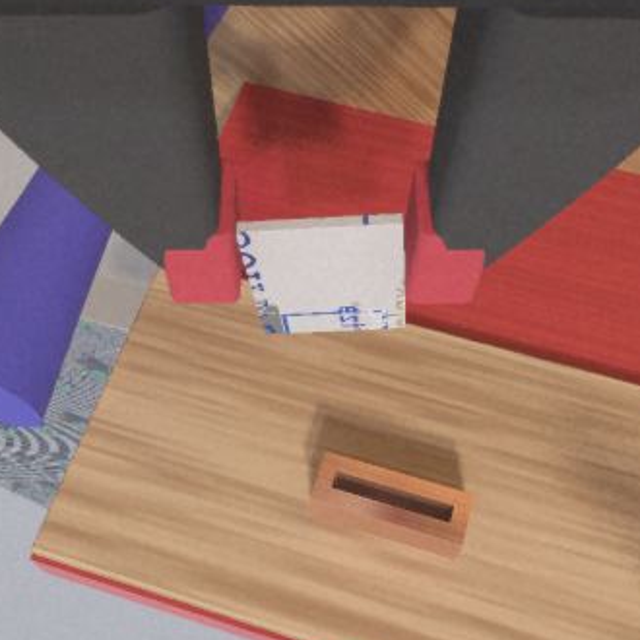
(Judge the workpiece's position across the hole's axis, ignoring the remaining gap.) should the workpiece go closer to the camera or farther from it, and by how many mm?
closer to the camera, 14 mm

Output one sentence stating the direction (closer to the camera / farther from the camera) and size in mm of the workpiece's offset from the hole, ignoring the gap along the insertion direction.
The workpiece is 14 mm farther from the camera.

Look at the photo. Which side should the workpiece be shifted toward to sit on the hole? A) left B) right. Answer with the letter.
B

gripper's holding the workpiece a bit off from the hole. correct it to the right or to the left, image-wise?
to the right

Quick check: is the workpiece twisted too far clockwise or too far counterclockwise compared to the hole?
counterclockwise

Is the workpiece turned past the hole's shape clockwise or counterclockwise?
counterclockwise

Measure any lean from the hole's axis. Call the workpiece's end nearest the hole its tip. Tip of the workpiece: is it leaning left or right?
Right.

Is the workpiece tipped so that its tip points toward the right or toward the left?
Its tip points toward the right.
